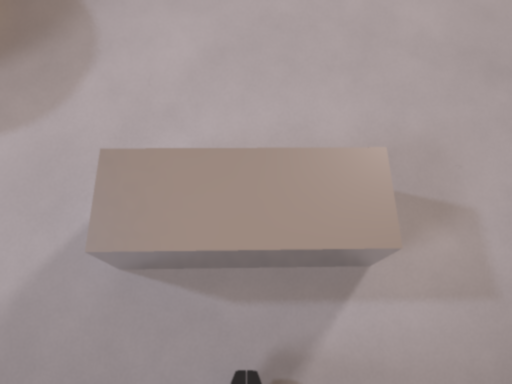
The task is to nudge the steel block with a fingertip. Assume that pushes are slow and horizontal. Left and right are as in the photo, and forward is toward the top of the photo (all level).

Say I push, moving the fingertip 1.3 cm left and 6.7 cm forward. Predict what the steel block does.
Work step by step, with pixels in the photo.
The push goes from [246, 380] to [211, 179].
In the photo, it goes mostly up.
The center of mass is at [245, 211]. Projected to the push's height, it's at [245, 219].
The push's line passes left of the center of mass.
Pushing up, left of the center of mass, turns it clockwise.
Answer: It slides, and turns clockwise by about 35° (seen from above).
